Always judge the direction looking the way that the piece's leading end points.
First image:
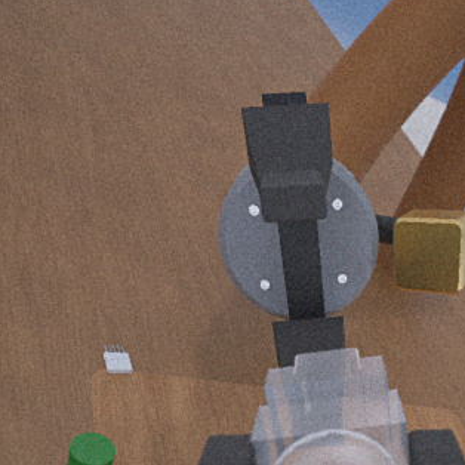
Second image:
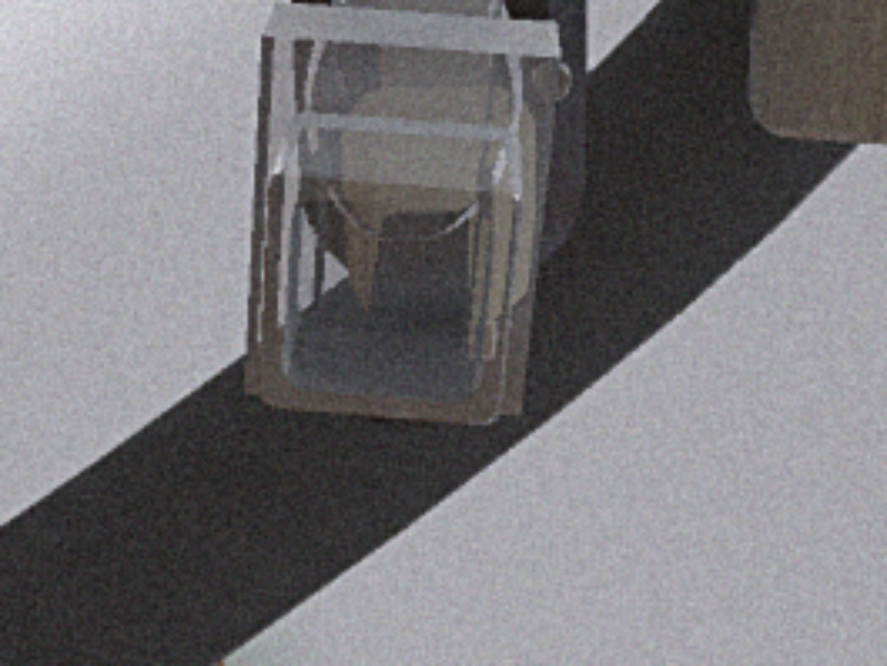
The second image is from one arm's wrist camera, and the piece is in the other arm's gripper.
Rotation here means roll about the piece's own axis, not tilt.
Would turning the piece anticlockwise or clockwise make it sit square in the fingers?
Clockwise
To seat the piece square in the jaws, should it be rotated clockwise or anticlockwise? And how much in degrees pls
6.2° clockwise
